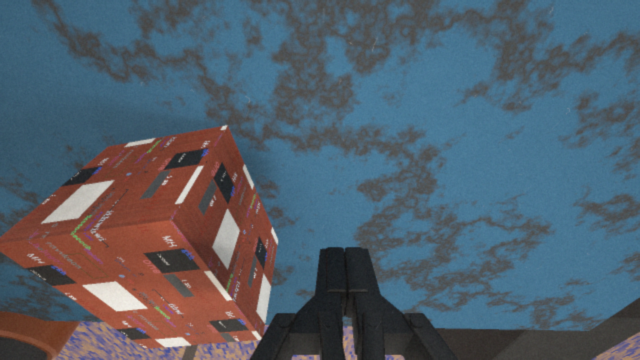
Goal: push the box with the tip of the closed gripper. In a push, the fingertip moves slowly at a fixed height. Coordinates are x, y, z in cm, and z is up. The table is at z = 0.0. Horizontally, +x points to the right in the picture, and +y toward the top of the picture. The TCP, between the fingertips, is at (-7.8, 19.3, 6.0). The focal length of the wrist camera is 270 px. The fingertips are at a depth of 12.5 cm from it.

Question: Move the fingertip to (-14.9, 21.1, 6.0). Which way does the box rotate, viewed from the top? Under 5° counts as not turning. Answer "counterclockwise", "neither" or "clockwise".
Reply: counterclockwise

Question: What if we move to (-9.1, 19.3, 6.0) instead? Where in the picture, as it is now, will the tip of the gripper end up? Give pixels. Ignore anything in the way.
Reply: (315, 261)

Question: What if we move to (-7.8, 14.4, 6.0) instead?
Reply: (338, 312)
